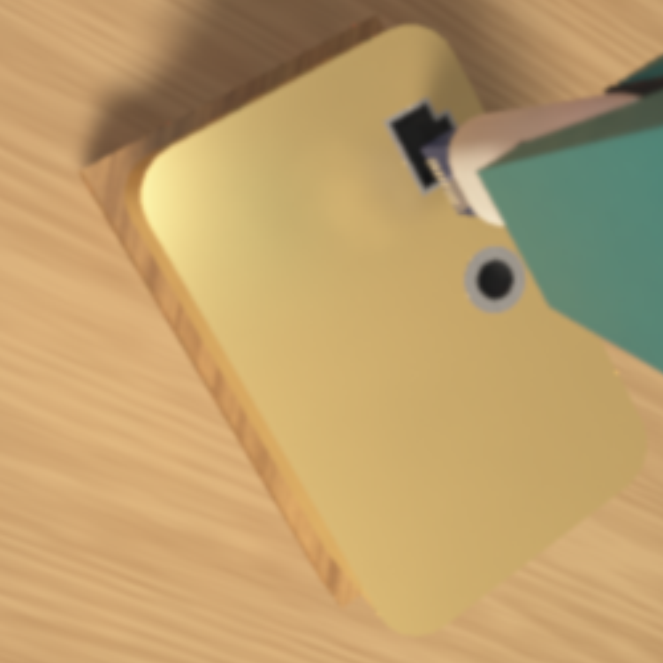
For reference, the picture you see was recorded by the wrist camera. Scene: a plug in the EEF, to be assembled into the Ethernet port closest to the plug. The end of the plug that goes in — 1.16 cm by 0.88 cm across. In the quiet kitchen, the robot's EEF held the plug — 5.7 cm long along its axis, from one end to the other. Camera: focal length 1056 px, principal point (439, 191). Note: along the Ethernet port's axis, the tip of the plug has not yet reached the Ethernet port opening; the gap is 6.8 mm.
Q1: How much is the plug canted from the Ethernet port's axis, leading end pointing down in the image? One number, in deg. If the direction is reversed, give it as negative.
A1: 0
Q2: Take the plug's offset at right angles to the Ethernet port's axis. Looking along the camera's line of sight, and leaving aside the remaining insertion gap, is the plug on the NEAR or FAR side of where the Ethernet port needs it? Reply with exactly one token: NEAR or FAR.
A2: FAR
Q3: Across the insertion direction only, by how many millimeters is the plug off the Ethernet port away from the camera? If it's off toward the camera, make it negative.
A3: +2.2 mm
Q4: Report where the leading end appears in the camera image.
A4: (456, 170)
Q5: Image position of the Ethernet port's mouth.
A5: (425, 146)
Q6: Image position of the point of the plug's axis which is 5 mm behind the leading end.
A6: (468, 170)
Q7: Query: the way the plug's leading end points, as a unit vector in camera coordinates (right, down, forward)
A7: [-0.34, -0.01, 0.94]
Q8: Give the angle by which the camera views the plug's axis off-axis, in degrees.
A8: 21°
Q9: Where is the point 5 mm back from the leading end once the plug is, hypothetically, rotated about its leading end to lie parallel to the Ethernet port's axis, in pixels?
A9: (468, 170)
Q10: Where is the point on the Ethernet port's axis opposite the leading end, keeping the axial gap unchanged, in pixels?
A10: (440, 144)
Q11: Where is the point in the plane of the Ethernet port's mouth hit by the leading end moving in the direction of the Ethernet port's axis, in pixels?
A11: (440, 171)
